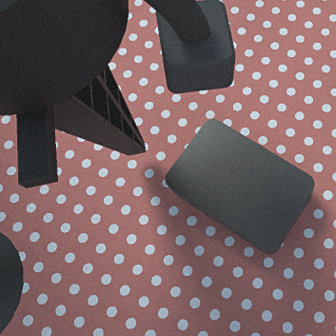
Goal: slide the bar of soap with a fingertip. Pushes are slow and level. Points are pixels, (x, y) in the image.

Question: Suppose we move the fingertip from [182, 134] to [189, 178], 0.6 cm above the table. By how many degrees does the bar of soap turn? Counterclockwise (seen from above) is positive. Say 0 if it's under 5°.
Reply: 19

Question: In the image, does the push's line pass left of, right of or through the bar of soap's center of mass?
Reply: Left of it

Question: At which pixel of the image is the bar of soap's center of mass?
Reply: [241, 185]

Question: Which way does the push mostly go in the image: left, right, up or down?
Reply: down
